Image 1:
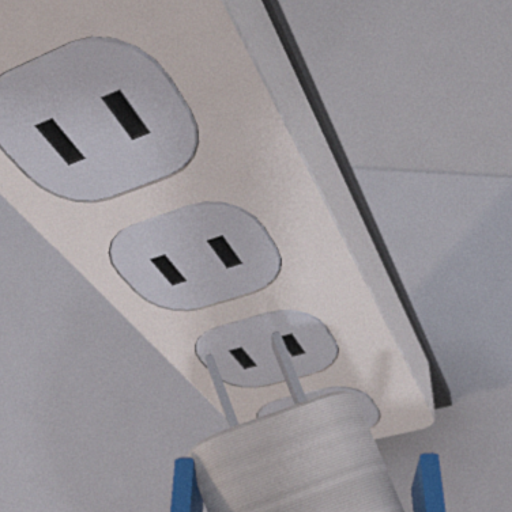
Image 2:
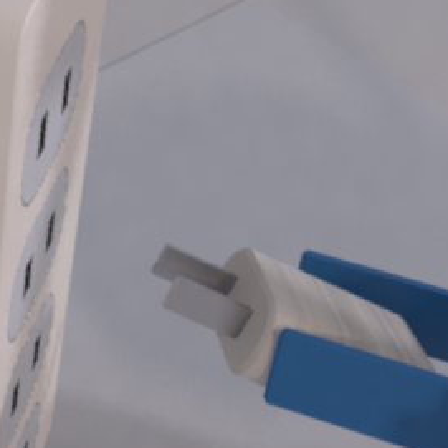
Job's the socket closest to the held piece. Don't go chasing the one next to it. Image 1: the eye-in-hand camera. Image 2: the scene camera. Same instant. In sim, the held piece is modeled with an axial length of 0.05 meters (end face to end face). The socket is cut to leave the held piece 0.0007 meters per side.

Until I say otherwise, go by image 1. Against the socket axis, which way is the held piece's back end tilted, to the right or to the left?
Right
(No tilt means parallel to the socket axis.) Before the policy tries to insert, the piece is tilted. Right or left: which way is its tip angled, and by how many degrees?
Left, 22 degrees
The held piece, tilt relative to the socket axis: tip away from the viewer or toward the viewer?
Toward
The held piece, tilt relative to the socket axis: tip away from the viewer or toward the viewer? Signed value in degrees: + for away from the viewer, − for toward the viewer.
-13
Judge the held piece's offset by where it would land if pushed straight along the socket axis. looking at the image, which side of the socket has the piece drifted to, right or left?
right
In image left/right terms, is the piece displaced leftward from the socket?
No
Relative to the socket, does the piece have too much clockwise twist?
Yes.
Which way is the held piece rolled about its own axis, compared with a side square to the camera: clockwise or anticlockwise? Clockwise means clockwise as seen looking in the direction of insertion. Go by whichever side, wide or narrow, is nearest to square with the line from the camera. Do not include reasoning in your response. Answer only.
Clockwise
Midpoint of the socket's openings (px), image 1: [196, 261]
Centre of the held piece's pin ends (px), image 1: [242, 348]
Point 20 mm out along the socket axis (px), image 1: [189, 342]
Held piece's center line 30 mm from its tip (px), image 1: [301, 499]
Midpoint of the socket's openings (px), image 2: [39, 253]
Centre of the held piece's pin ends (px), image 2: [163, 273]
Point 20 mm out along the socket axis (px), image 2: [147, 287]
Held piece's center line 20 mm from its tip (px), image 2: [259, 316]
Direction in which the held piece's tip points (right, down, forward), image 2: [-0.90, -0.41, -0.11]
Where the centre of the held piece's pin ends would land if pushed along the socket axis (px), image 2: [52, 239]
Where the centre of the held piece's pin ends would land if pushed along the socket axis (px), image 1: [245, 262]
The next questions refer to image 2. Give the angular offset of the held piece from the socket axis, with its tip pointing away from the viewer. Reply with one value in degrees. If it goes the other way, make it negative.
-25
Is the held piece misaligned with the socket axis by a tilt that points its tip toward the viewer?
Yes
